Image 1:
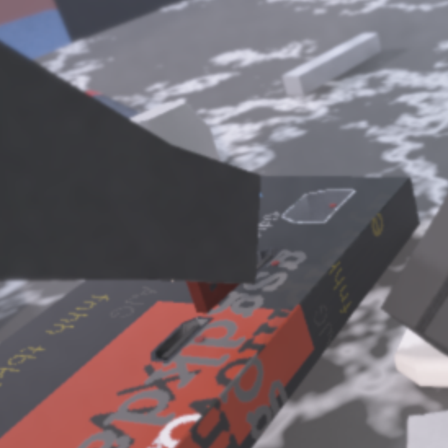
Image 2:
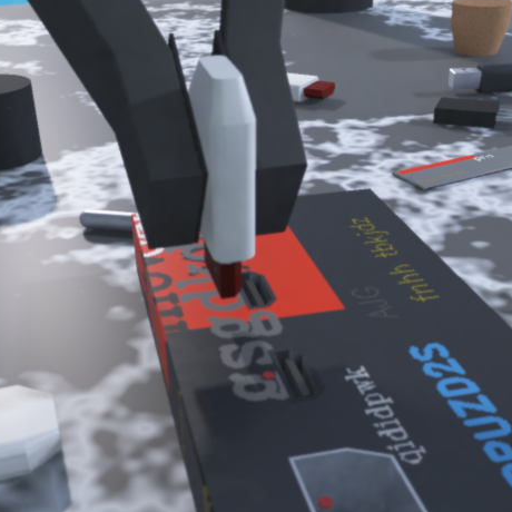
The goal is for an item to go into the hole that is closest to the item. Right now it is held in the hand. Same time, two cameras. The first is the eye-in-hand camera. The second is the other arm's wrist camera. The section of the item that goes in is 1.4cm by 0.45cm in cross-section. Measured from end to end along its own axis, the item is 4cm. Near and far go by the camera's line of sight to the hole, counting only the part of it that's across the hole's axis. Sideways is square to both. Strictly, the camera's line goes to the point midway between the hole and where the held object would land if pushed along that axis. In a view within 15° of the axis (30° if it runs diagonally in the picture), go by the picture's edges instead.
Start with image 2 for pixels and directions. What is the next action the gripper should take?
Tilt the item's back end 3° away from the camera, pivoting on its lower end. Shift the item 6 mm right and 8 mm away from the camera. Then slide it straight in.
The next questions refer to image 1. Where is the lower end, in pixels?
(218, 296)
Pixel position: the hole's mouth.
(179, 338)
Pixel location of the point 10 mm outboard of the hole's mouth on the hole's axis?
(162, 299)
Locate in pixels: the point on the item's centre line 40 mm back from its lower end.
(157, 111)
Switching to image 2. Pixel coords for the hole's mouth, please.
(254, 288)
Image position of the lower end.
(223, 279)
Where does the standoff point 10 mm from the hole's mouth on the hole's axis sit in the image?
(254, 244)
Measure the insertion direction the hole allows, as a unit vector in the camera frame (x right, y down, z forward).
[0.02, 0.84, 0.53]
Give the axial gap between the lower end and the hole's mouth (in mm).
7 mm
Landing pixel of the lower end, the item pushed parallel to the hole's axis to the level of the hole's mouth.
(225, 309)
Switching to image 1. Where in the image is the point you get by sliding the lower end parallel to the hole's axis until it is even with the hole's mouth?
(228, 322)
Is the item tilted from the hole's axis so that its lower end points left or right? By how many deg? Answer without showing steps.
Left, 2°
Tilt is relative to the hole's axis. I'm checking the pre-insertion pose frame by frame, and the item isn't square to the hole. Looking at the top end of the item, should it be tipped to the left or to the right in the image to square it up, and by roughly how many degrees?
To the left, about 2°
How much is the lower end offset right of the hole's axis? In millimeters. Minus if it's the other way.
10
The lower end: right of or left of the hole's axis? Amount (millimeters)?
Right, 10 mm
